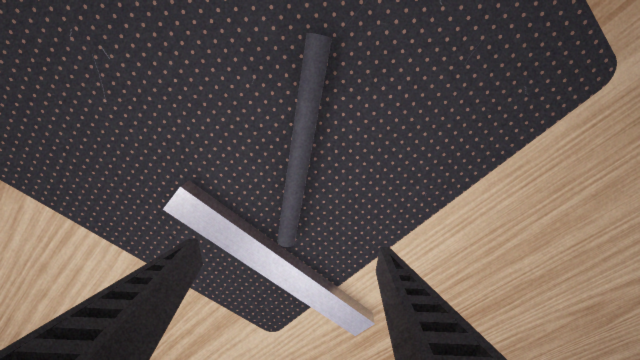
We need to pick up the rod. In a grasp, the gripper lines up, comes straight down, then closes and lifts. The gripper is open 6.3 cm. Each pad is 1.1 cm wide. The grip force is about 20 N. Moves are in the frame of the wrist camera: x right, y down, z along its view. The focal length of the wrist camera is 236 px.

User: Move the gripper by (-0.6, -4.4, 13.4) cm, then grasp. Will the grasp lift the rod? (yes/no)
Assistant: yes

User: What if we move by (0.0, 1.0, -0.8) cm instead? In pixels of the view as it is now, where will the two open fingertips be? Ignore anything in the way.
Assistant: (187, 290) and (383, 298)

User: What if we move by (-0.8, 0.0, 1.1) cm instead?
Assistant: (194, 243) and (351, 250)

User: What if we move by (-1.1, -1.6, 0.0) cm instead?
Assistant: (169, 208) and (346, 215)

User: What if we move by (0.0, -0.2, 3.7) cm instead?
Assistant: (236, 227) and (360, 232)

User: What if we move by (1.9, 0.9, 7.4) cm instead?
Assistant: (285, 231) and (378, 234)

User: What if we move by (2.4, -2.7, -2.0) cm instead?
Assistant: (249, 175) and (483, 184)

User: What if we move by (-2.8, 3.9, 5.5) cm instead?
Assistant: (200, 289) and (306, 294)
